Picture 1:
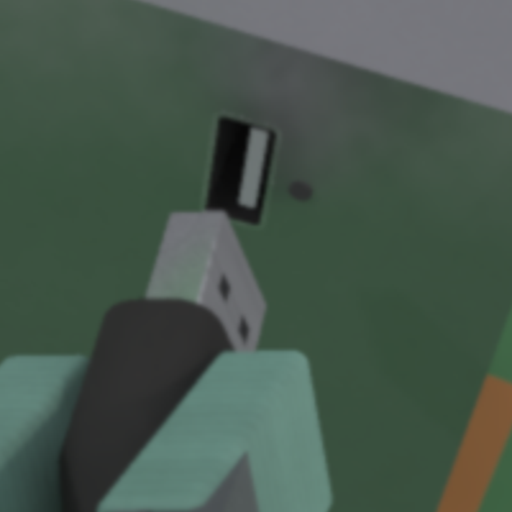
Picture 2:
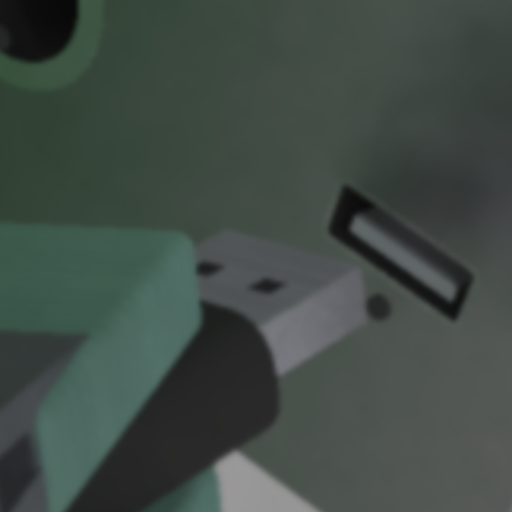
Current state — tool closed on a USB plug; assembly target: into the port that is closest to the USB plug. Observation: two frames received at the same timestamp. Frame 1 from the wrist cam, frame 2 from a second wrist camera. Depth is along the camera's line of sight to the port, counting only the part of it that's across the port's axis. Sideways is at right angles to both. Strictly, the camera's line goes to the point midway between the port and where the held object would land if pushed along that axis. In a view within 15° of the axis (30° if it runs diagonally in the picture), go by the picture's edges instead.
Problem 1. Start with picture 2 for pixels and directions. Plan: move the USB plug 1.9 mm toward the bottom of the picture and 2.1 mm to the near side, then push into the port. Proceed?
No. Swing the USB plug's back end 2° toward the top of the picture and 3° to the near side, pivoting on its tip. Twist it 23° clockwise, as seen from its back end. Then make that move, and guide it straight in.
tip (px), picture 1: [220, 259]
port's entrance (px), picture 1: [240, 172]
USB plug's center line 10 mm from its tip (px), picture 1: [195, 350]
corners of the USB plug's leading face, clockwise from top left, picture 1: [169, 211], [225, 208], [267, 305], [215, 307]
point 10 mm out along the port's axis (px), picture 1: [207, 254]
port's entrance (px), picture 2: [400, 252]
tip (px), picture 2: [297, 274]
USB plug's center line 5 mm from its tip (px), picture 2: [247, 303]
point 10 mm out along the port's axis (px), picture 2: [309, 299]
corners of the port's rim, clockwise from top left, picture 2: [344, 181], [475, 274], [455, 323], [326, 232]
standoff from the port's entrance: 7.8 mm
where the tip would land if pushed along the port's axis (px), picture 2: [367, 239]
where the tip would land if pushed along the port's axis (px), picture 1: [244, 196]
